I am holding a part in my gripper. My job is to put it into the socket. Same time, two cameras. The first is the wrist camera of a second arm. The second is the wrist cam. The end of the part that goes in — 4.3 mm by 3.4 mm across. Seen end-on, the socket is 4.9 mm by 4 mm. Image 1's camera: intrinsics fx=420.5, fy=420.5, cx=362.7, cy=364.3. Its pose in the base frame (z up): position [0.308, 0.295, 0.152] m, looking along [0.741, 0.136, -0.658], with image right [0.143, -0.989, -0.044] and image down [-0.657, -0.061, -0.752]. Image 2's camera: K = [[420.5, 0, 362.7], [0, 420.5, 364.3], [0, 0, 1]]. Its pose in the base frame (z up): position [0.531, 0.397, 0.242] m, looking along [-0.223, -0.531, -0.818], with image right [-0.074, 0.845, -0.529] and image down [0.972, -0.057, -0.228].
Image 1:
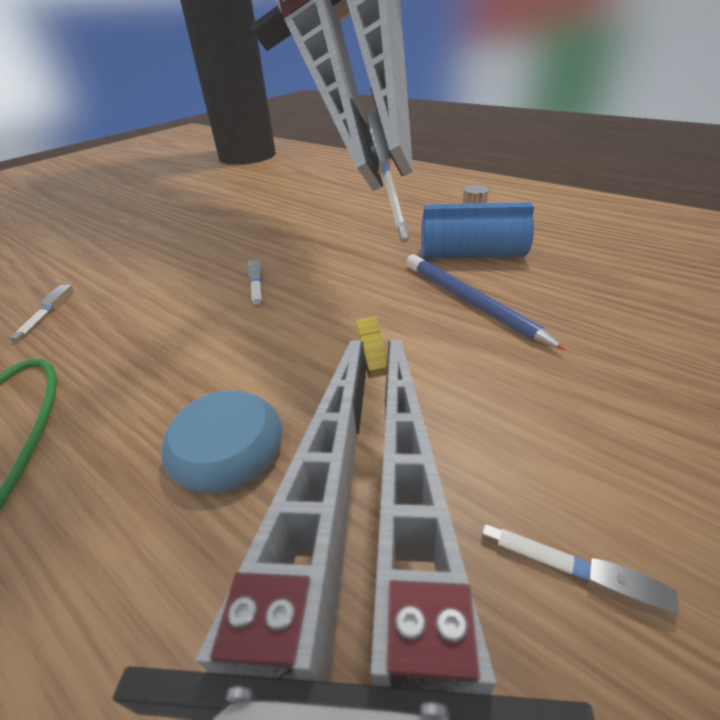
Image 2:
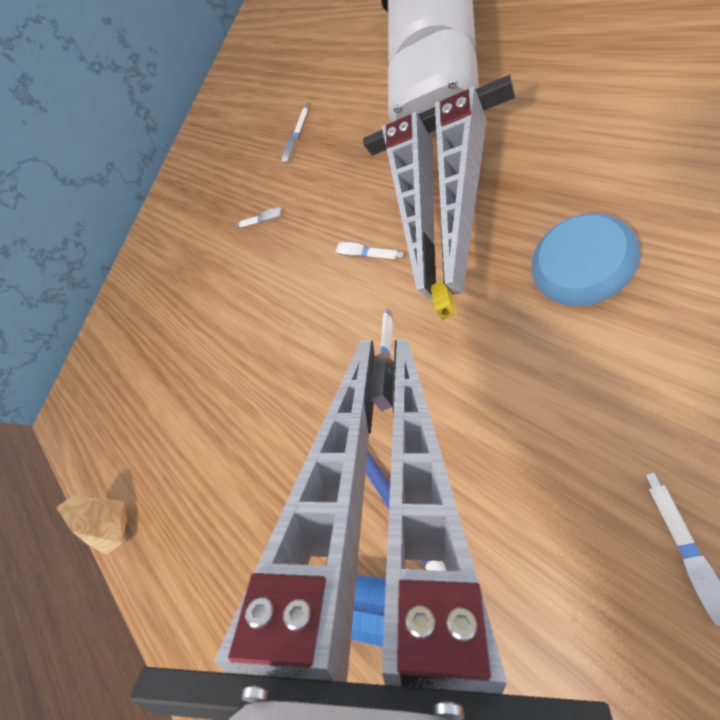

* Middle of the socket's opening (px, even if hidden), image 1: (365, 322)
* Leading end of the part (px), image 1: (404, 240)
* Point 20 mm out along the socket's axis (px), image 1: (355, 282)
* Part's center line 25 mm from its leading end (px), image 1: (390, 187)
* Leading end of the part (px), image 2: (388, 311)
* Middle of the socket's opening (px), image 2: (445, 312)
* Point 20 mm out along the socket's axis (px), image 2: (450, 336)
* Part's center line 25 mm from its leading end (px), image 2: (386, 343)
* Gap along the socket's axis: 18 mm
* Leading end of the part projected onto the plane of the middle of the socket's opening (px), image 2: (387, 290)
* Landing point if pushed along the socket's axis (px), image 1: (417, 279)
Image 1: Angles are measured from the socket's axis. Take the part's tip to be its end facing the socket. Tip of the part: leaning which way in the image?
Left
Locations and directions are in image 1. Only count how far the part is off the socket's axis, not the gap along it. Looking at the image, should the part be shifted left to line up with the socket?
Yes
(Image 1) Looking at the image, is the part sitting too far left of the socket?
No
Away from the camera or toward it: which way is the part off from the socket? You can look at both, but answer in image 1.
toward
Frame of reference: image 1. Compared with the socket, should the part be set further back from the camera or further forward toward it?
Further back
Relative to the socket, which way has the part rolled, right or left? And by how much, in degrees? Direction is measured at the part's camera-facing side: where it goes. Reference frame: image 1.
Can't tell exactly from this view: probably between 7° left and 28° right. I'd look again from closer, or from another side.
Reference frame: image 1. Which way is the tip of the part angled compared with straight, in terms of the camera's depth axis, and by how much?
Away from the camera, 3°
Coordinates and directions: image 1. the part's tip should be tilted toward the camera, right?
yes
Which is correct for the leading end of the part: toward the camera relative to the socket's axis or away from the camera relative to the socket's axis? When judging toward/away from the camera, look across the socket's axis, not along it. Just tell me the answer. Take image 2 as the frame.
Toward
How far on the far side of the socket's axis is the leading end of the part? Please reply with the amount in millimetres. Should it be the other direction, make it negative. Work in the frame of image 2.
-18
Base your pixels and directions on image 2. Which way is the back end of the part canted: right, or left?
It's canted left.
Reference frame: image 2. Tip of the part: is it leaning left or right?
Right.
